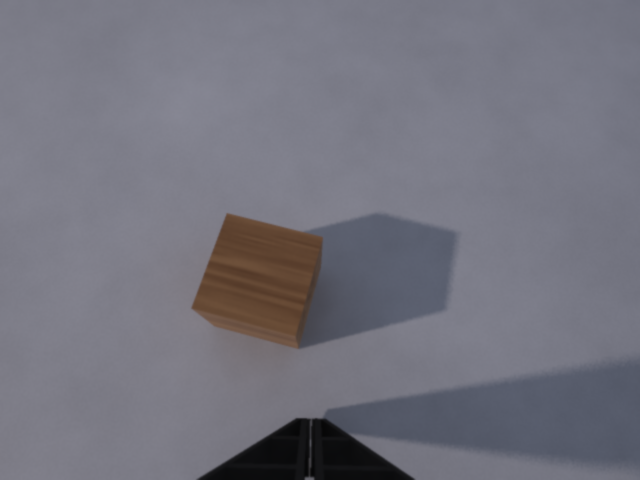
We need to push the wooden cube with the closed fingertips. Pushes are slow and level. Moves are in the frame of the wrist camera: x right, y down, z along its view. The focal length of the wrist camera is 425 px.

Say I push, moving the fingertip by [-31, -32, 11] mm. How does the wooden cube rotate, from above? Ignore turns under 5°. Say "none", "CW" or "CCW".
CW
